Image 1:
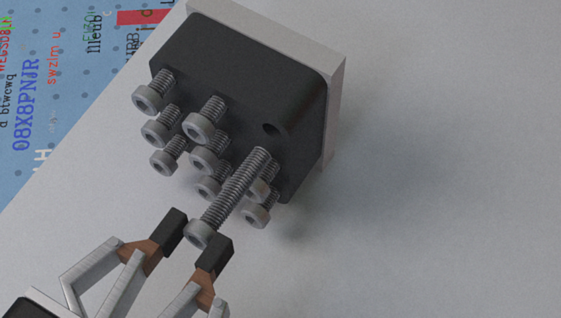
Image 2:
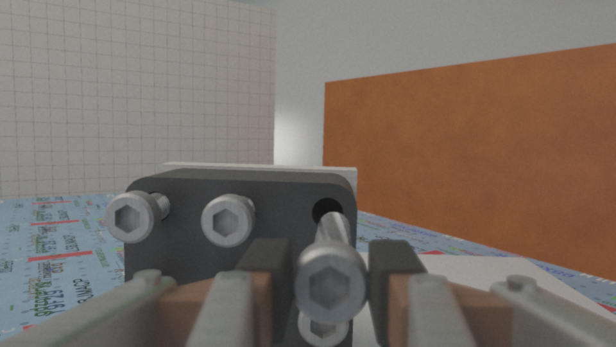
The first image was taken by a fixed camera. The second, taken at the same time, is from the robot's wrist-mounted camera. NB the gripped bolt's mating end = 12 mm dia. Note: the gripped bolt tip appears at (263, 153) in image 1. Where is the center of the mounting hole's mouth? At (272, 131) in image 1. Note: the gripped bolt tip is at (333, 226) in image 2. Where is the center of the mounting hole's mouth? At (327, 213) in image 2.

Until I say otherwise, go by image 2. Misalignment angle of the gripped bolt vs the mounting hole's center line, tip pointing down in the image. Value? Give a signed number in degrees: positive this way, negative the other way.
0

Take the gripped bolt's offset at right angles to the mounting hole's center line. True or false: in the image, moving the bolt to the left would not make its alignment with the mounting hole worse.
True

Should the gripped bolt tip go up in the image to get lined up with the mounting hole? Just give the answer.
Yes

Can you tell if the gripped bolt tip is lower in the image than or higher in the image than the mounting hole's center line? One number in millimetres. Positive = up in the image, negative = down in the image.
-2.4

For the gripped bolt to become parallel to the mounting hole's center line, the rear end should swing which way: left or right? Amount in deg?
Right, 1°

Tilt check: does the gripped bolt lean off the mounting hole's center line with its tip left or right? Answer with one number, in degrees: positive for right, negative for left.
1
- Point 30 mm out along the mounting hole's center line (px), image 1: (242, 170)
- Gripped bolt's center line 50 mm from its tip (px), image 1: (211, 220)
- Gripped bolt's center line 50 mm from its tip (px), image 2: (331, 268)
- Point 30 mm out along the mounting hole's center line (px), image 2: (326, 230)
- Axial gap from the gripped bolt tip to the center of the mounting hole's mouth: 13.6 mm
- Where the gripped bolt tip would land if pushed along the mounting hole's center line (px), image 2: (333, 219)
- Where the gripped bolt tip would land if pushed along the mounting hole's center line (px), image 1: (276, 135)

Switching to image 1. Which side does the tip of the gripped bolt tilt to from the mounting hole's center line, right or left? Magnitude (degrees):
Right, 1°
